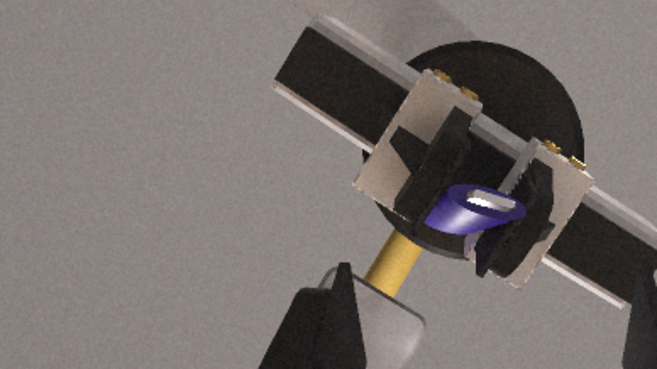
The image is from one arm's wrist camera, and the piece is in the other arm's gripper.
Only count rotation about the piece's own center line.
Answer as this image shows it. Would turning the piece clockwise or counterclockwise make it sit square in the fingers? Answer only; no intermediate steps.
clockwise

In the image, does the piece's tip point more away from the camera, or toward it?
toward

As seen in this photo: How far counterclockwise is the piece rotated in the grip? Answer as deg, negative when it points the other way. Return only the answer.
+16

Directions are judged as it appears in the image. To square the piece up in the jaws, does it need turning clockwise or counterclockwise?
clockwise
